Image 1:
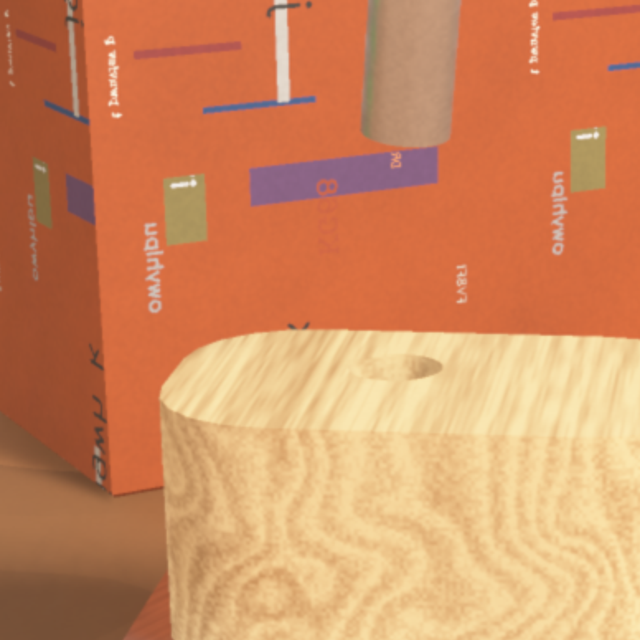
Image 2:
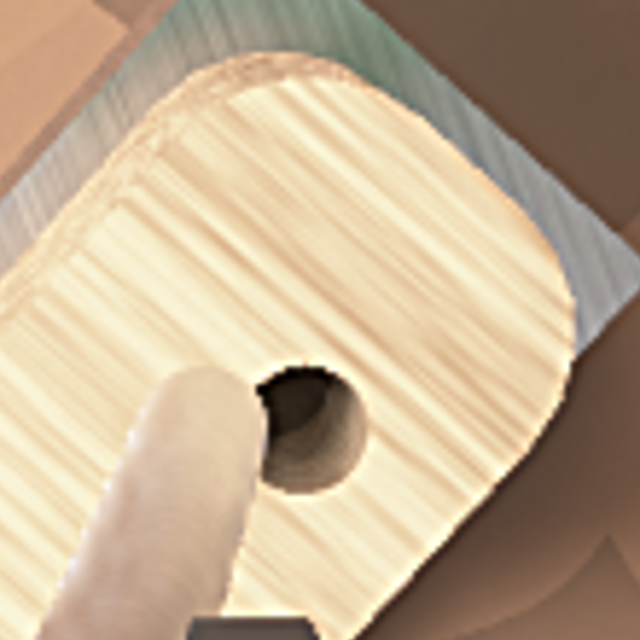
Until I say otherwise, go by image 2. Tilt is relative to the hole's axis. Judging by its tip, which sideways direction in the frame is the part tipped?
Right

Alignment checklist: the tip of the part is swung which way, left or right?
right

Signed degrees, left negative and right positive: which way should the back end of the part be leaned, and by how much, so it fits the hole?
+8.3°

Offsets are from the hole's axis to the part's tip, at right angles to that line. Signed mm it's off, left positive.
8.9 mm

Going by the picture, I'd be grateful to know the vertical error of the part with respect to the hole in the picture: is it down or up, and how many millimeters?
Up, 4.3 mm

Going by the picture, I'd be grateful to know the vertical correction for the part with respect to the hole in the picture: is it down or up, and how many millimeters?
Down, 4.3 mm
